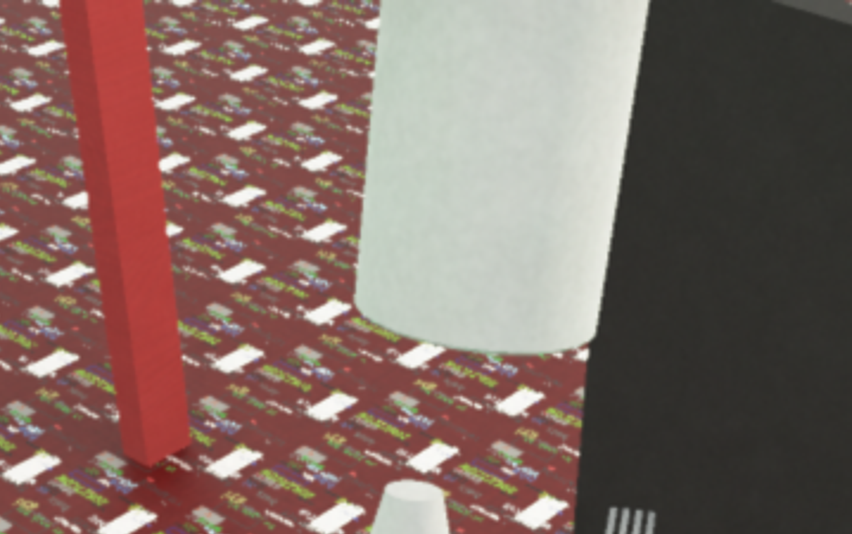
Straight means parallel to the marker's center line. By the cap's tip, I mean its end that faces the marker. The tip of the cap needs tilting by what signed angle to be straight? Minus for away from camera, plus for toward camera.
+2°

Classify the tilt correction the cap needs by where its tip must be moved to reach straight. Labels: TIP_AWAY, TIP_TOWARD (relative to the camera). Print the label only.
TIP_TOWARD

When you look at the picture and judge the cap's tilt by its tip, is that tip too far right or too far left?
The tip is too far left.

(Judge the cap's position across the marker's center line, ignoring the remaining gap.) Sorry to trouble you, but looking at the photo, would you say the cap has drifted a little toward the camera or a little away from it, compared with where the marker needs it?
away

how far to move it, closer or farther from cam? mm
closer, 4 mm

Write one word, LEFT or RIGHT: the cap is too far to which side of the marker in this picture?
RIGHT
